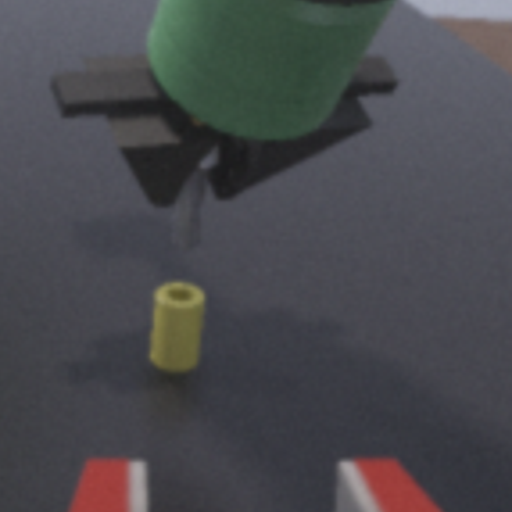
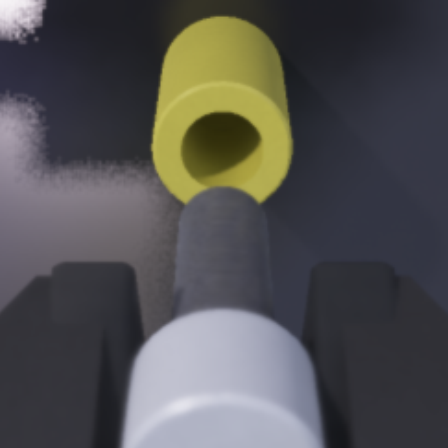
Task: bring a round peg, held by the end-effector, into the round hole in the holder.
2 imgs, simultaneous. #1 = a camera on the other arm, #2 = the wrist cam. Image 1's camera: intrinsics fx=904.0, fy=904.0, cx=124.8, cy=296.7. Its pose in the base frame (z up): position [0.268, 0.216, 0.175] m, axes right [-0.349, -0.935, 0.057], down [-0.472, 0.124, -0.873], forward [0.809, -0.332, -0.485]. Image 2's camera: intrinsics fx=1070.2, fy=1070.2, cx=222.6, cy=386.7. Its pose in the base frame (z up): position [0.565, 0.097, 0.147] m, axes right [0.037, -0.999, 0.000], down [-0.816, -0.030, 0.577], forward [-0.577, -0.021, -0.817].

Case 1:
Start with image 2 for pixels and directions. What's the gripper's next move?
It's lined up and straight, so slide it straight in.
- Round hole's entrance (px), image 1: (180, 294)
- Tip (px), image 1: (185, 243)
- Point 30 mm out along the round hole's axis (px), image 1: (188, 214)
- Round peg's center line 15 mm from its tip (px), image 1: (189, 201)
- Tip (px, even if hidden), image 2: (223, 224)
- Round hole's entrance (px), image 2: (222, 151)
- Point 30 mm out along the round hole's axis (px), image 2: (222, 273)
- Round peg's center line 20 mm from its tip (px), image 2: (223, 325)
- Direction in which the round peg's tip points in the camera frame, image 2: [0.00, -0.58, 0.82]
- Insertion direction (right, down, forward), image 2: [0.00, -0.58, 0.82]
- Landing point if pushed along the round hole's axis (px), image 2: (223, 150)
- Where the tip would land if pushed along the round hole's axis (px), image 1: (180, 294)
